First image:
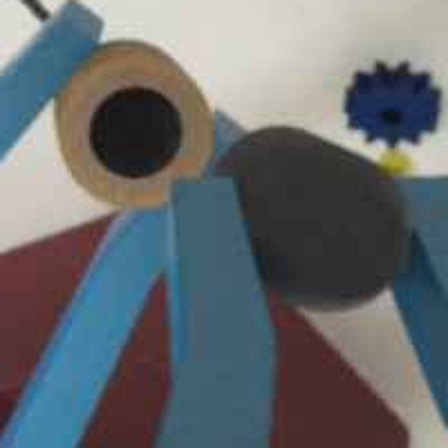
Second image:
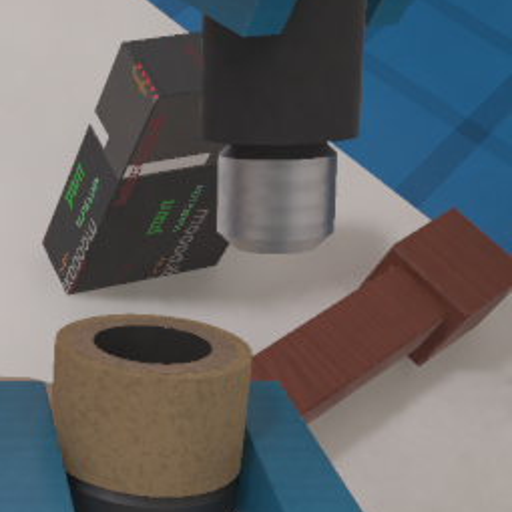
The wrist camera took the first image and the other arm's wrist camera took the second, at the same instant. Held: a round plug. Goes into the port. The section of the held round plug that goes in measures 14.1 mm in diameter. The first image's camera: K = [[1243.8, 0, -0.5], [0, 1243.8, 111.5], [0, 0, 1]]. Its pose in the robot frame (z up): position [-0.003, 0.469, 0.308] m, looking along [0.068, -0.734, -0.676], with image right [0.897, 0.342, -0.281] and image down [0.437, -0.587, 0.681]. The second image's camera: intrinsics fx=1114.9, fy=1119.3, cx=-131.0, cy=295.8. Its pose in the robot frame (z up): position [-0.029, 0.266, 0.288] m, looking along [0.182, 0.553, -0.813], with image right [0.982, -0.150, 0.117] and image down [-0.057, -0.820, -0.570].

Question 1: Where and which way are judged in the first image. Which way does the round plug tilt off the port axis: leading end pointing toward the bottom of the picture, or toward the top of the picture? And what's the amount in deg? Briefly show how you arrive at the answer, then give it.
Leading end at [258, 179]
30 mm back along its center line: [306, 214]
If it were straight, that would be at [306, 235]
The difference has a component of 20.1 px toward the top of the picture
At about 7.94 px/mm, that's 20.1 / 7.94 = 2.5 mm
Its rear end leans asin(2.5 / 30) = 5° that way, so its leading end points toward the bottom of the picture
Final answer: 5° down
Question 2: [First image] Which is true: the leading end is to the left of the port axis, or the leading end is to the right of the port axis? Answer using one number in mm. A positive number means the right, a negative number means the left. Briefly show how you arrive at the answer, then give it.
Leading end at [258, 179], port at [135, 132]
Gap along the axis ≈ 10.9 mm
Pushed straight in, it lands at [244, 163]
Its miss has a component of 110.0 px to the right
Scale that way ≈ 6.48 px/mm
Offset = 110.0 / 6.48 = 17.0 mm
Final answer: 17.0
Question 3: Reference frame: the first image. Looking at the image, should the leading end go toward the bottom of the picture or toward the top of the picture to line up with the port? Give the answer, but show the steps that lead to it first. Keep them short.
Leading end at [258, 179], port at [135, 132]
Gap along the axis ≈ 10.9 mm
Pushed straight in, it lands at [244, 163]
Its miss has a component of 30.3 px toward the bottom of the picture
Scale that way ≈ 6.35 px/mm
Offset = 30.3 / 6.35 = 4.8 mm
Final answer: up
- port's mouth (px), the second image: [151, 344]
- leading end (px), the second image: [273, 246]
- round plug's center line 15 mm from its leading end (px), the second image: [277, 128]
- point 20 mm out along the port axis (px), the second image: [164, 186]
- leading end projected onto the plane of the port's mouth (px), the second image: [264, 327]
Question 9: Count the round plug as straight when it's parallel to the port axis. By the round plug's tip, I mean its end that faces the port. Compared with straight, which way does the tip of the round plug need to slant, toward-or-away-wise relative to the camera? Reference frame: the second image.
Away from the camera
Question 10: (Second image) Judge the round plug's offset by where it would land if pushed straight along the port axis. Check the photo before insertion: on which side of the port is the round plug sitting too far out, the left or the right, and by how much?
The right, 13.6 mm
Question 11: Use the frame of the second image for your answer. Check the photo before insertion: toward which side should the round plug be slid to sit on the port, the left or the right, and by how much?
The left, 13.6 mm
